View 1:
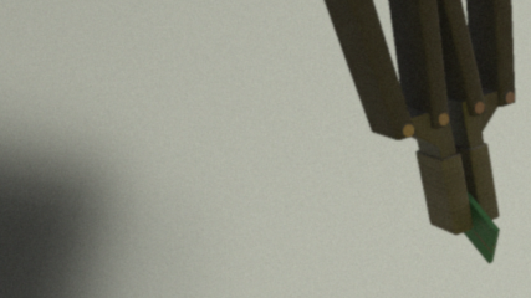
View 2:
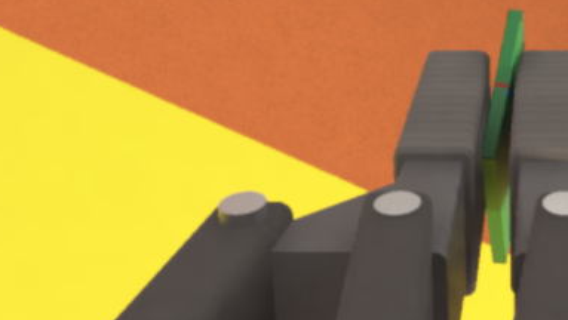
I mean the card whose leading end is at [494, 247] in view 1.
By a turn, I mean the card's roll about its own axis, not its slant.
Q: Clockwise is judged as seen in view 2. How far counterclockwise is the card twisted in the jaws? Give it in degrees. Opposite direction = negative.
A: -7
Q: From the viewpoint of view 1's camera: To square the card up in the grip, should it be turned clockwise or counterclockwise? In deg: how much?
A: 7° clockwise
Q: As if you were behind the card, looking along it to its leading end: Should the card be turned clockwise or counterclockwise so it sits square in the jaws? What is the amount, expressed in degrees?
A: 7° counterclockwise
